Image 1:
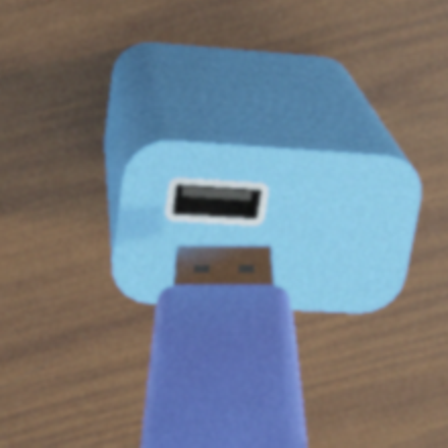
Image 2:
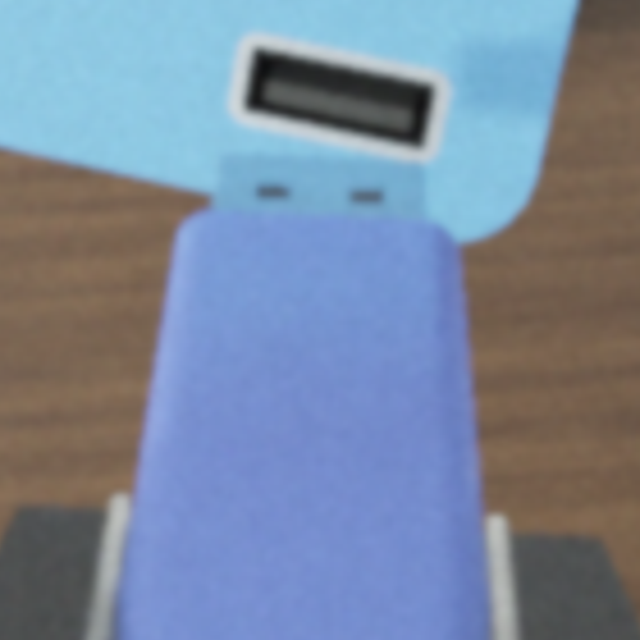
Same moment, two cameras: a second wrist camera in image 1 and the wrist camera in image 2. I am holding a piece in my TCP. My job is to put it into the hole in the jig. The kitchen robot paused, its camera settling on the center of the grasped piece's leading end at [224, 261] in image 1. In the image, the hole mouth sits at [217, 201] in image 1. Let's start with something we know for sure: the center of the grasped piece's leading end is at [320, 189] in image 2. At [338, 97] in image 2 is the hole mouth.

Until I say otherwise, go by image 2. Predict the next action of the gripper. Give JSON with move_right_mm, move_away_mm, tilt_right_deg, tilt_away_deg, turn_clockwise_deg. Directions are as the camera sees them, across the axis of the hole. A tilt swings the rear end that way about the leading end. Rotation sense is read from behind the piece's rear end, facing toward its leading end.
{"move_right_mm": -1.1, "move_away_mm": 0.4, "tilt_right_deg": -8, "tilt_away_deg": 1, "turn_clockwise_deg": 8}
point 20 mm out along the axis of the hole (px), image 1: [238, 279]
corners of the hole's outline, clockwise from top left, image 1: [175, 183], [262, 188], [258, 220], [171, 215]
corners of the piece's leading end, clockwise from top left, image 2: [219, 150], [424, 159], [420, 228], [217, 220]
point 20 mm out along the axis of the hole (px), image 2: [289, 218]
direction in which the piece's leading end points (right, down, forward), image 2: [0.10, -0.37, 0.92]
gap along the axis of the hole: 15.5 mm
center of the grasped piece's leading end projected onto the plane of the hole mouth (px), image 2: [355, 98]
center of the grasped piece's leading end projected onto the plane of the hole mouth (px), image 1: [209, 202]
